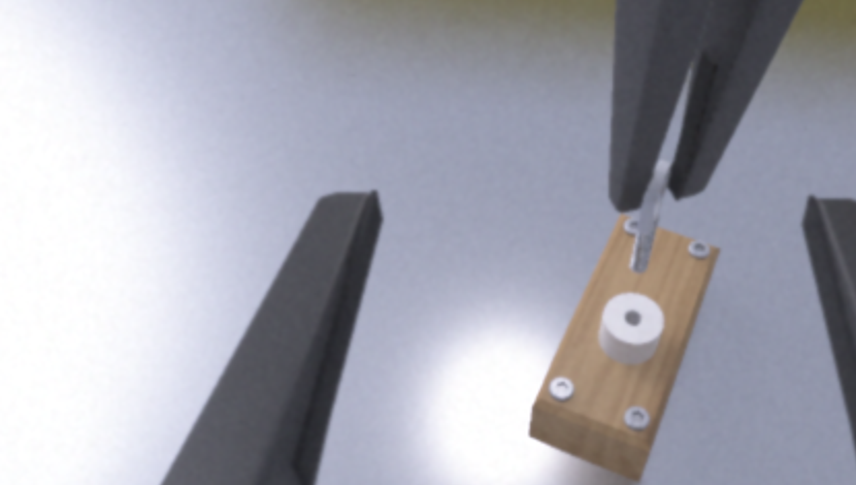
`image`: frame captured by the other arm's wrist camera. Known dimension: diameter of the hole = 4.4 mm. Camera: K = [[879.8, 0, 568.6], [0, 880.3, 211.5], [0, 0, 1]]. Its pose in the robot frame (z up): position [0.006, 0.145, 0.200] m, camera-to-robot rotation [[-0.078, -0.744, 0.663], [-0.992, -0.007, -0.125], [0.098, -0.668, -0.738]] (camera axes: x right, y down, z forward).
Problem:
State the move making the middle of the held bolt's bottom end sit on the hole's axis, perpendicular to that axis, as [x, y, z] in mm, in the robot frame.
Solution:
[-0.6, -1.7, 0.0]
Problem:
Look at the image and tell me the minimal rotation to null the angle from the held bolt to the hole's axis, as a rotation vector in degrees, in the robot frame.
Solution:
[1, 1, 0]
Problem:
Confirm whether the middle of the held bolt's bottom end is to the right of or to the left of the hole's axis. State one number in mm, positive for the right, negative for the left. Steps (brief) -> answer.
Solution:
Lower end at [638, 267], hole at [633, 317]
Gap along the axis ≈ 19.2 mm
Pushed straight in, it lands at [626, 316]
Its miss has a component of 7.6 px to the left
Scale that way ≈ 4.13 px/mm
Offset = 7.6 / 4.13 = 1.8 mm
Answer: -1.8
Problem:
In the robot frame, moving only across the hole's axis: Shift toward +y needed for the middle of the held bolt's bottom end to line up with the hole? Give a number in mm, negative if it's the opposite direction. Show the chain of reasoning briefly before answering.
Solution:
Move to the right ≈ 1.8 mm, along [-0.32, -0.95, 0.00]
Move away from the viewer ≈ 0.0 mm, along [0.95, -0.32, 0.00]
y: 1.8 × -0.95 + 0.0 × -0.32 = -1.7 mm
Answer: -1.7
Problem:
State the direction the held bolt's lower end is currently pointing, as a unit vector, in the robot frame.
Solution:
[0.01, -0.02, -1.00]
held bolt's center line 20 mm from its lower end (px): [651, 208]
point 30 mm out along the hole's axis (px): [654, 238]
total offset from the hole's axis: 1.8 mm
